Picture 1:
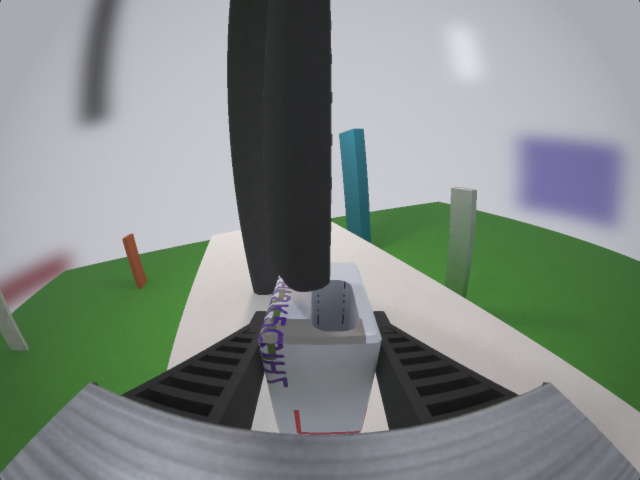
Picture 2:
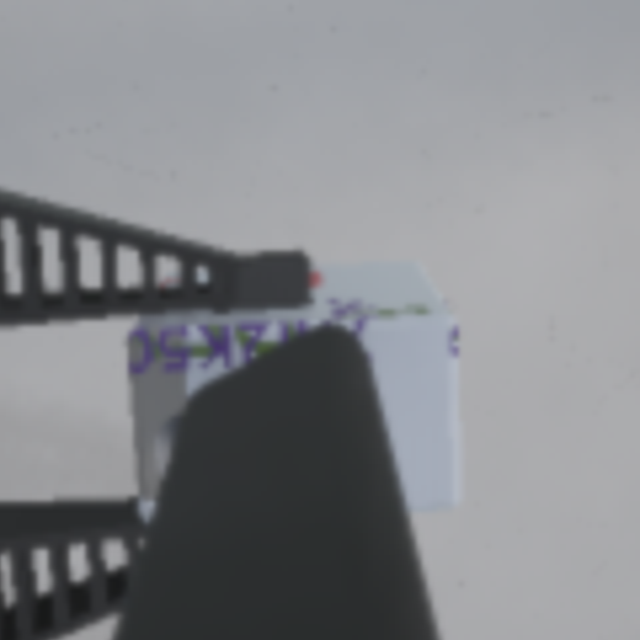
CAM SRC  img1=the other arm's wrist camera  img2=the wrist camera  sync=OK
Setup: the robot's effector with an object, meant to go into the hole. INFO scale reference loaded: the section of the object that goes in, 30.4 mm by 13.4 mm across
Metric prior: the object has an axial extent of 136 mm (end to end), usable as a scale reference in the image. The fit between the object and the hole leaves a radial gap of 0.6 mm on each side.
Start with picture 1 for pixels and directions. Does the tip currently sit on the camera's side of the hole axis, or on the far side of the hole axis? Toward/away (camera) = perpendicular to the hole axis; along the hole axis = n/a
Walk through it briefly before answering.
Picture 1: tip at (296, 271), hole at (333, 301)
Picture 2: tip at (277, 391), hole at (251, 451)
Let g be the gap along the axis, d the offset away from picture 1's camera, and s the offset to the right in picture 1
s ≈ -12.0 mm
In picture 1 it looks 9.4 mm out along the axis: 0.85 g + 0.53 d + 0.05 s = 9.4
In picture 2 it looks 3.0 mm across the axis (right is positive): 0.98 d + 0.18 s = 3.0
Solving: g = 8.5 mm, d = 5.3 mm
So: Far side
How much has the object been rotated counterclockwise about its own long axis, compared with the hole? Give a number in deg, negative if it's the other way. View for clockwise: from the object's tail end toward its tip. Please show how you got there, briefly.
Across its tip, its midline runs from (280, 274) to (312, 268)
Matched to the hole, that would run from (279, 271) to (313, 271)
So it's rolled about 26° counterclockwise
So: 26
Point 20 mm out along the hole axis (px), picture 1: (334, 243)
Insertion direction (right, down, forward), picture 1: [0.00, 0.95, 0.30]
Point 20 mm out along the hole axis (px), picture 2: (247, 490)
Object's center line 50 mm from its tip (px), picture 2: (272, 494)
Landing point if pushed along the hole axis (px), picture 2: (278, 378)
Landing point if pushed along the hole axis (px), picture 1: (297, 293)
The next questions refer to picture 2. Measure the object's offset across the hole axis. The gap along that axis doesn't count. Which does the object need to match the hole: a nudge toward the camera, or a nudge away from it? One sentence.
It needs a nudge away from the camera.
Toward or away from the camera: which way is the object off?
Toward the camera
